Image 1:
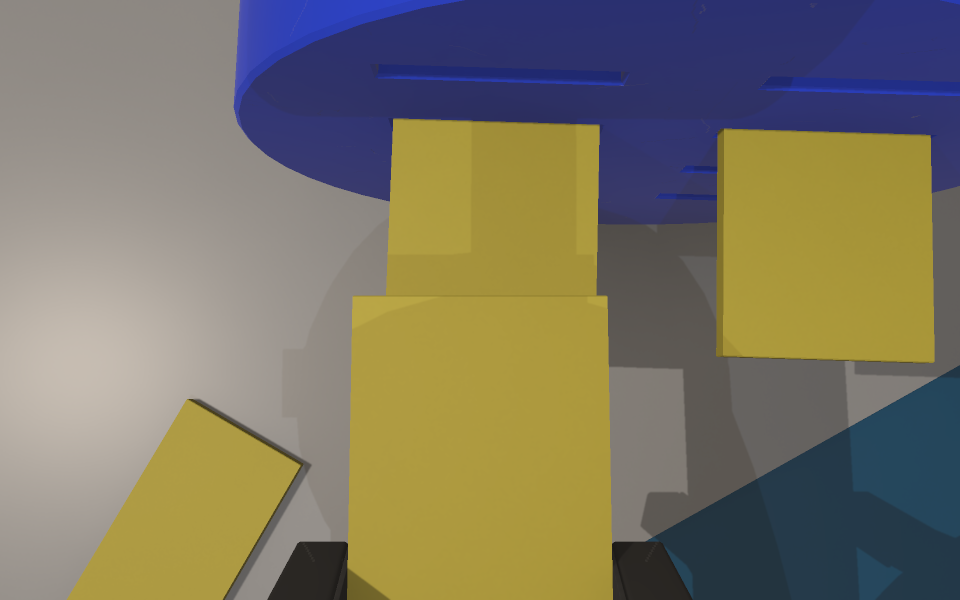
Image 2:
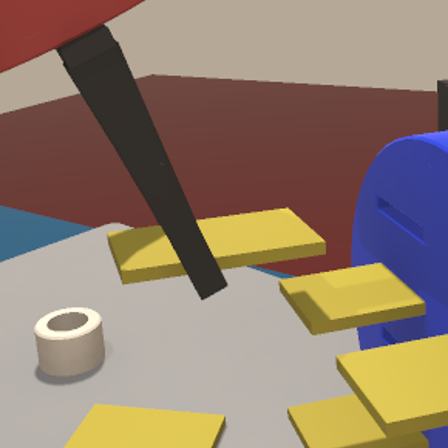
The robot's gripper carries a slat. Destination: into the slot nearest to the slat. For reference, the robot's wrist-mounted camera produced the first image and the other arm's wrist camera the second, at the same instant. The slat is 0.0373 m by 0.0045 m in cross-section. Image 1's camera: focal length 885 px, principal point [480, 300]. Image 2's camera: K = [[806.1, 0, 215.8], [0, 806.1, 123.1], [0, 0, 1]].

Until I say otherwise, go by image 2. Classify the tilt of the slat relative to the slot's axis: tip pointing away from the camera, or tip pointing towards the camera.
Away
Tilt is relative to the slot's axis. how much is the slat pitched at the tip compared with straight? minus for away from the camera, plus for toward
-2.3°
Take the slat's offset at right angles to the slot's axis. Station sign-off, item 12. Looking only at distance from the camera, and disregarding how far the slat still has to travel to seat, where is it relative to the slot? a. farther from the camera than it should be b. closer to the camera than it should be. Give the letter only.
a
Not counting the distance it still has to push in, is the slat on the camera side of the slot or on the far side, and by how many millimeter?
On the far side, 1.7 mm.
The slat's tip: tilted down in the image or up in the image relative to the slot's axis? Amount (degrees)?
0.8 degrees down
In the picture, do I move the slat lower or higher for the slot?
Move it lower in the picture.
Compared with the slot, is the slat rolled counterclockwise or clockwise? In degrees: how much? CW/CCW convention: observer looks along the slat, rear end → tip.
0.1 degrees counterclockwise
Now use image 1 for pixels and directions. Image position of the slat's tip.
[479, 297]
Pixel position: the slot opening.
[499, 75]
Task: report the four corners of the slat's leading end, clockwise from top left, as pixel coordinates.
[352, 295], [607, 295], [603, 299], [356, 299]
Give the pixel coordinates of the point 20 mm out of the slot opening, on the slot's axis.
[495, 203]
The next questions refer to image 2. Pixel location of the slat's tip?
[306, 229]
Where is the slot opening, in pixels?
[398, 217]
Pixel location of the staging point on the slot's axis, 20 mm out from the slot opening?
[346, 226]
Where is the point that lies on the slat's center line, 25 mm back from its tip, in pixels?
[238, 239]
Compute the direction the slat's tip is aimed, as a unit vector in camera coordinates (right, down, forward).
[0.97, -0.10, 0.23]
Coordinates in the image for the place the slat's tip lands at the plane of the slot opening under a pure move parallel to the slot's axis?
[396, 215]
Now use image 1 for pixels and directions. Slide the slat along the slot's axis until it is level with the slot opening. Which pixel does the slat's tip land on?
[486, 74]
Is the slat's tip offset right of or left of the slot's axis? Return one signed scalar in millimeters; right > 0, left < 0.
-1.9
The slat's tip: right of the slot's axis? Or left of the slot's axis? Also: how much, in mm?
1.9 mm left
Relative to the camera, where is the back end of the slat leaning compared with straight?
Toward the camera
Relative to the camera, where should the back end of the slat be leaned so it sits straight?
Away from the camera
